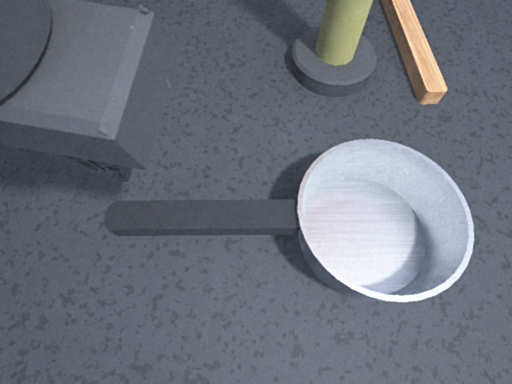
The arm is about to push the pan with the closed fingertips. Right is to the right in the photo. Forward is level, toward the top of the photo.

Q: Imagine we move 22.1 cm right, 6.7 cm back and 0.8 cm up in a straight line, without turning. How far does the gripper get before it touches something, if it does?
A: All the way
